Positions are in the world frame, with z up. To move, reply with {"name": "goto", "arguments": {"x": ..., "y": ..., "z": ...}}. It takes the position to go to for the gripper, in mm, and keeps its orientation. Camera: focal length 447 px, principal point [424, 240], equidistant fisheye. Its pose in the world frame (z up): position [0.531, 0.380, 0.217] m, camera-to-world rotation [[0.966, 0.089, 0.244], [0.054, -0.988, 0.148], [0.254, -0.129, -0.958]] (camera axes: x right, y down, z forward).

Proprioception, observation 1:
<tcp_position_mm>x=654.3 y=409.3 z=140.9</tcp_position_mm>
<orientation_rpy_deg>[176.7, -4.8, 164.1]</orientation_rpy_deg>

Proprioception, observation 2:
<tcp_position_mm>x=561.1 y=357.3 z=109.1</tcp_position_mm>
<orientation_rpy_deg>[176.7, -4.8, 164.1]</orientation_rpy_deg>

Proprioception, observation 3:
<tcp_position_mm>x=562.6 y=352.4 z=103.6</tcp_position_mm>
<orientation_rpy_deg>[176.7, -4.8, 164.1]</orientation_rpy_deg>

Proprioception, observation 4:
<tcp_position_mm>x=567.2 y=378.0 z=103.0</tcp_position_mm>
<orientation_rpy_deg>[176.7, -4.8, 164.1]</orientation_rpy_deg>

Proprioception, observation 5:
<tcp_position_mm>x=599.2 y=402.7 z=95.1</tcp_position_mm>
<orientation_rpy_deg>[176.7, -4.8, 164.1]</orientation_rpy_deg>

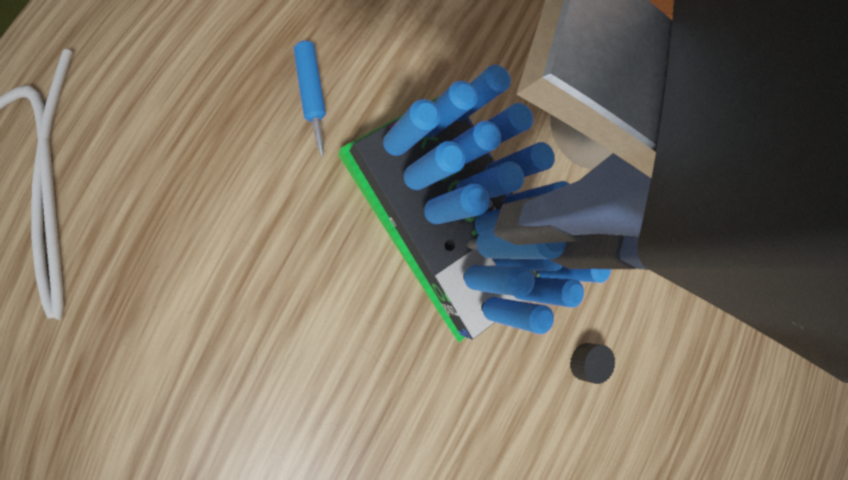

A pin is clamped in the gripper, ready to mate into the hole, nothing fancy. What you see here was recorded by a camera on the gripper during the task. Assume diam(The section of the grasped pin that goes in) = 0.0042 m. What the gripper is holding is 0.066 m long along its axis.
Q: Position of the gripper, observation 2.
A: x=561.1 y=357.3 z=109.1
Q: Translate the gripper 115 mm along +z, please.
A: {"name": "goto", "arguments": {"x": 599.2, "y": 402.7, "z": 210.1}}
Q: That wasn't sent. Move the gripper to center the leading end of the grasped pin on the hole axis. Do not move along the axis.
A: {"name": "goto", "arguments": {"x": 598.6, "y": 403.0, "z": 95.2}}
